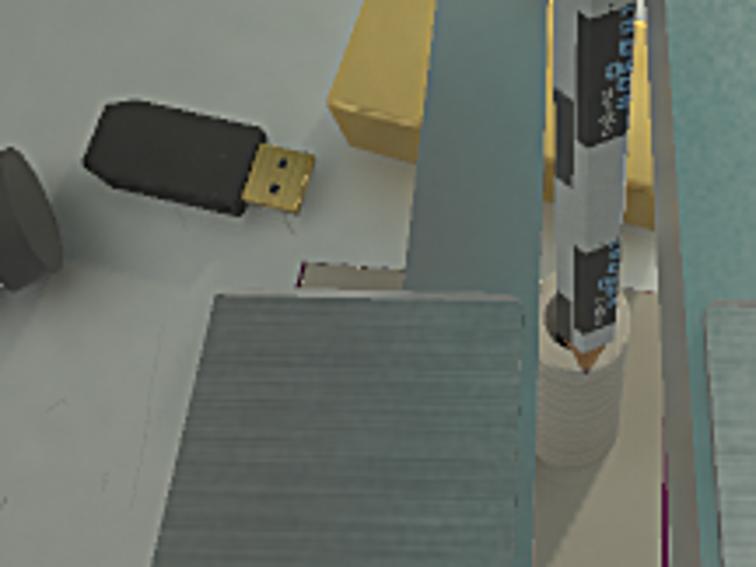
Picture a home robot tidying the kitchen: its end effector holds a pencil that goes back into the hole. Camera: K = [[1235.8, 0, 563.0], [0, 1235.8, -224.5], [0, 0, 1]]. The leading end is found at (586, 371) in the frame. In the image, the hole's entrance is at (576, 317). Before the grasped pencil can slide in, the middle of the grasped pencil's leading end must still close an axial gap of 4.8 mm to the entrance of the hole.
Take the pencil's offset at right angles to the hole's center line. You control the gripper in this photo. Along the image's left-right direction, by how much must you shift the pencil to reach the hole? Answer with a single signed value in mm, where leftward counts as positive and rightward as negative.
+2.1 mm
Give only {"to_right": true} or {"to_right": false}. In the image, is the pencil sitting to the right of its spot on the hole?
{"to_right": true}
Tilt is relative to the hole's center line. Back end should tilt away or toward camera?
away
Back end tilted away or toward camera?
toward
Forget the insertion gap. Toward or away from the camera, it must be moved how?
Away from the camera
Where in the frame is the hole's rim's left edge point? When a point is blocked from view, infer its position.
(544, 315)
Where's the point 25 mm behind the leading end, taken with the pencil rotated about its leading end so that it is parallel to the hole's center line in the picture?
(591, 290)
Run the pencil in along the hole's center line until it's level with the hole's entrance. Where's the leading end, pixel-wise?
(585, 385)
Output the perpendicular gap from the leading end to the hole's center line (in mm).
11.3
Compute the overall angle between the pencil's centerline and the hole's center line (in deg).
4
